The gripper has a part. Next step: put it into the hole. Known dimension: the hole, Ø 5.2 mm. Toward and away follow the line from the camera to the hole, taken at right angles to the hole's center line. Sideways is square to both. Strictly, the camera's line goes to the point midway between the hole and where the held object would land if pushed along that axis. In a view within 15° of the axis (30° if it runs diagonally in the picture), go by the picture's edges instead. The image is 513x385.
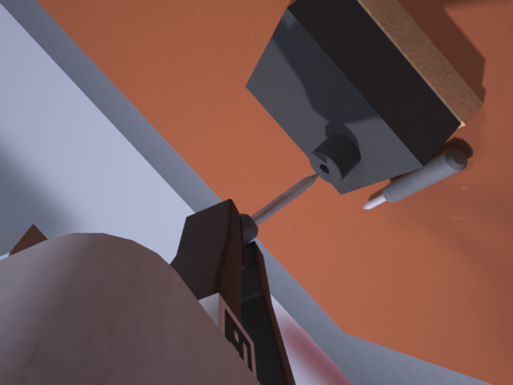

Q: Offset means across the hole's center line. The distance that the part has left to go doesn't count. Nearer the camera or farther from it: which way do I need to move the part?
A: Farther from it.
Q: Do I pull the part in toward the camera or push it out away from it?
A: Push it out away from the camera, 3 mm.
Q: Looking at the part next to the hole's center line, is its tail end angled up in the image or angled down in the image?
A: up
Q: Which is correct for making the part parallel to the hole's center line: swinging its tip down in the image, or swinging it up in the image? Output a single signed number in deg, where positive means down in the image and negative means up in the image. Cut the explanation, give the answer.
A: -8
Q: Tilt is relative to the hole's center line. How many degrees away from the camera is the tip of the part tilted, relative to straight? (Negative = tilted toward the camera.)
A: -9°
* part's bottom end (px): x=320, y=172
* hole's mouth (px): x=324, y=168
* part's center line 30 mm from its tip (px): x=261, y=215
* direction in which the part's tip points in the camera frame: [0.81, -0.57, 0.14]
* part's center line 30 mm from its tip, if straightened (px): x=270, y=222
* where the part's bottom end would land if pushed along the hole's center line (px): x=327, y=166
